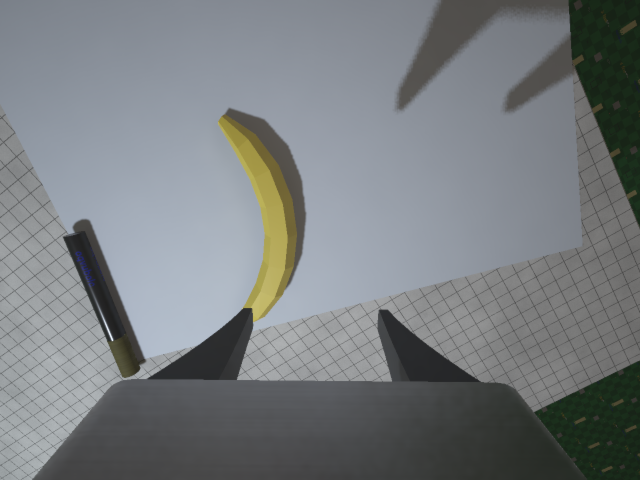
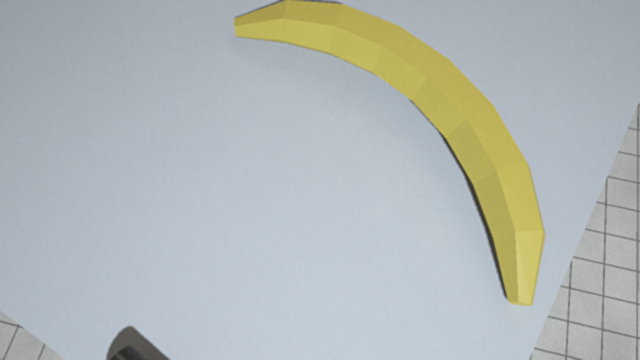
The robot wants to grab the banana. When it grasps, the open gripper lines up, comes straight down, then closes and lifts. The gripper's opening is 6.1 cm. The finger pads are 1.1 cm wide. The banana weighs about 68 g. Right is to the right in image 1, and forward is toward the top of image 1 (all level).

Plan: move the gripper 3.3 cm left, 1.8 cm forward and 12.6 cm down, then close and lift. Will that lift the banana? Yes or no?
Yes

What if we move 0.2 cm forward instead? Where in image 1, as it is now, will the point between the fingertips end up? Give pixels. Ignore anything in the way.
[315, 314]

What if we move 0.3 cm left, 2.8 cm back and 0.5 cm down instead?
[310, 359]
